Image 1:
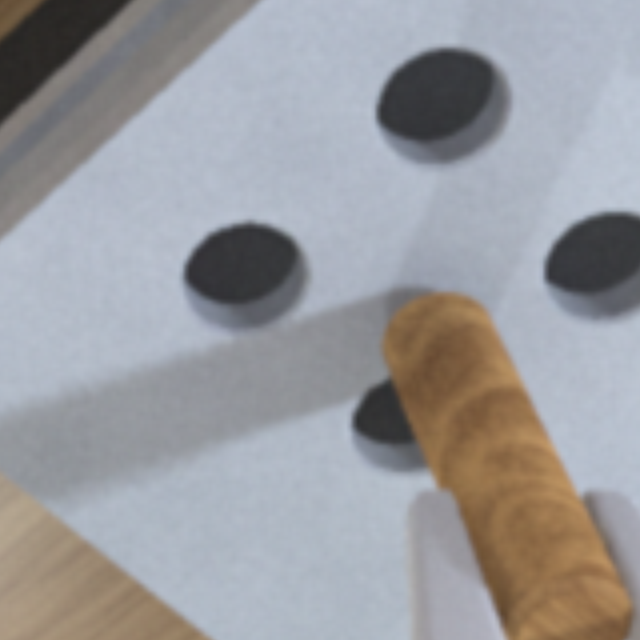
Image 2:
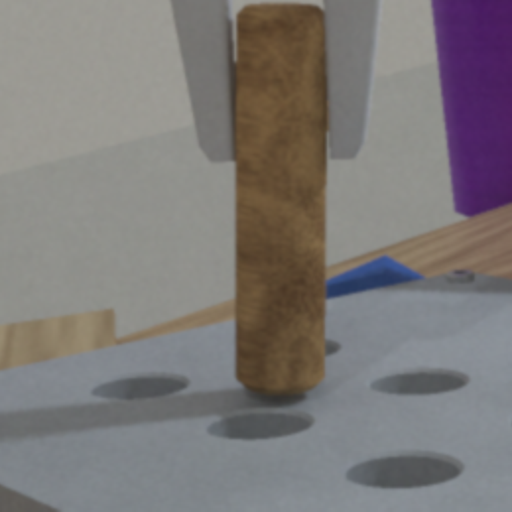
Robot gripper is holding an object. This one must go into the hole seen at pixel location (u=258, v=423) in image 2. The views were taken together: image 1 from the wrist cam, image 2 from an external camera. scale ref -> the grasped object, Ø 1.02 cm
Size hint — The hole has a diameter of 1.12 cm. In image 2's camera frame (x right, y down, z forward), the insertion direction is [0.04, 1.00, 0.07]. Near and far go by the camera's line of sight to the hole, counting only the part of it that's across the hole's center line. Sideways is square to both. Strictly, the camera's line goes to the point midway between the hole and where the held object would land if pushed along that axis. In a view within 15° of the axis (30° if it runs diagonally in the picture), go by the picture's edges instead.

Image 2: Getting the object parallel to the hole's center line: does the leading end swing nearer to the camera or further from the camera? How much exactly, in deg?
nearer, 2 deg
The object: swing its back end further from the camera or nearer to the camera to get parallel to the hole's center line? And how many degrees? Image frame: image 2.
further, 2 deg
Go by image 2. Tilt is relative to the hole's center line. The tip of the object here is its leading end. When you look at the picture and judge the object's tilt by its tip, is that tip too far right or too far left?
The tip is too far left.
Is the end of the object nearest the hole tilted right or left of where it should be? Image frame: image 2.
left
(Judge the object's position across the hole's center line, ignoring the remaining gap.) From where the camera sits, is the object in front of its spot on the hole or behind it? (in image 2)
behind
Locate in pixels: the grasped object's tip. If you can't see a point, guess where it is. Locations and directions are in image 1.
(435, 333)
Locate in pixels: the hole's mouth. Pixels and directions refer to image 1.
(410, 425)
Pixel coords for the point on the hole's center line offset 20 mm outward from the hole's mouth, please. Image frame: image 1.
(453, 550)
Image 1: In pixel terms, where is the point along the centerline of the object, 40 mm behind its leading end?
(559, 609)
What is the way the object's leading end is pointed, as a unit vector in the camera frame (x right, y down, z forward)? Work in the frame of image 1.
[-0.05, -0.56, 0.83]
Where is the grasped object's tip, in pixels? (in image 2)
(280, 384)
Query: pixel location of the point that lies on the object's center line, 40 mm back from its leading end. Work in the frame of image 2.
(281, 34)
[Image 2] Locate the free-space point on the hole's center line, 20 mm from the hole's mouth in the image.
(250, 240)
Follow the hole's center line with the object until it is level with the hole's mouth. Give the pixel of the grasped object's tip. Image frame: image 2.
(280, 395)
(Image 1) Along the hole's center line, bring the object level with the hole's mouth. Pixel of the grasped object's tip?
(432, 326)
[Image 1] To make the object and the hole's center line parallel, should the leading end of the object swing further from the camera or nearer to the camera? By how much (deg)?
further, 3 deg
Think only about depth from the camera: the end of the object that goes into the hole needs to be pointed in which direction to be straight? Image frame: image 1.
Away from the camera
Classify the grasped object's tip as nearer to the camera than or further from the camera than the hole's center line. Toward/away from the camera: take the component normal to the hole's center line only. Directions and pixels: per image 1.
nearer
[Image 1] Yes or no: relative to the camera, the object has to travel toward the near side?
No
